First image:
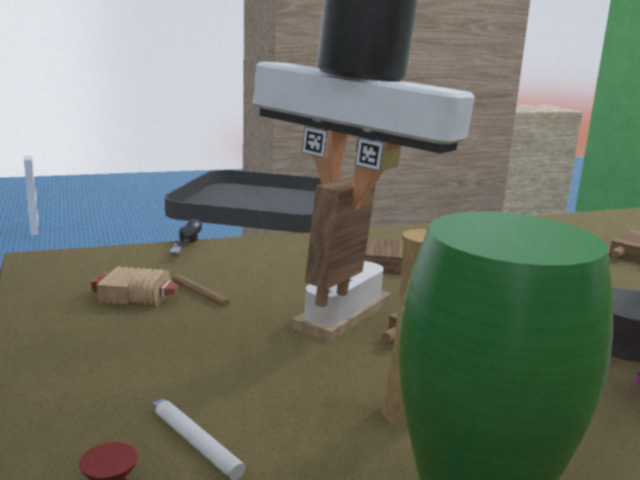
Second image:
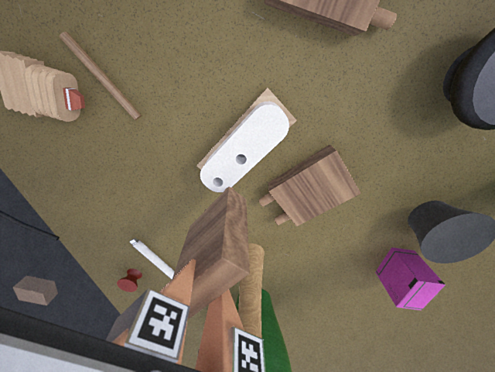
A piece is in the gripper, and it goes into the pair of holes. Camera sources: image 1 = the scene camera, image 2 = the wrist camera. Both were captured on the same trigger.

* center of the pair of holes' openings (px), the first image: x=337, y=285
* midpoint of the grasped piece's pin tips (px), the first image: x=331, y=299
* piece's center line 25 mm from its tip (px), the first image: x=336, y=263
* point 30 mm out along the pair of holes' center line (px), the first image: x=339, y=244
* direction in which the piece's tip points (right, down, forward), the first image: [-0.12, 0.95, 0.30]
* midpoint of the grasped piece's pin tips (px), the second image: x=219, y=201
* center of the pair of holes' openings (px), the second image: x=229, y=171
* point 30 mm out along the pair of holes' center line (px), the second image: x=222, y=190
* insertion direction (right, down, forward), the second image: [0.05, -0.48, 0.88]
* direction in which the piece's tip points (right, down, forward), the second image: [-0.03, -0.48, 0.88]
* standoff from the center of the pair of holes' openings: 1.5 mm
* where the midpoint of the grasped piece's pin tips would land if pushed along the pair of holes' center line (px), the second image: x=219, y=200
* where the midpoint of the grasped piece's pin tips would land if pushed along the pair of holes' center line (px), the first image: x=331, y=301
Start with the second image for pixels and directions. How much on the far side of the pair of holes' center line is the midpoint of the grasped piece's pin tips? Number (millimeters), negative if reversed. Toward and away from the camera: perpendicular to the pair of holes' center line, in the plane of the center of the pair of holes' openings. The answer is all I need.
28.3
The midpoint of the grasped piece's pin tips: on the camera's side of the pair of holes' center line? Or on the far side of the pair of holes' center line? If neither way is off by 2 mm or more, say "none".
far side
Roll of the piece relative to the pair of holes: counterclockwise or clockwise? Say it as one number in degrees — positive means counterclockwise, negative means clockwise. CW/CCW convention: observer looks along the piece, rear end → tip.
1
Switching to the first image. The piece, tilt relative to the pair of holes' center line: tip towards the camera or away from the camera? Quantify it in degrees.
1° towards
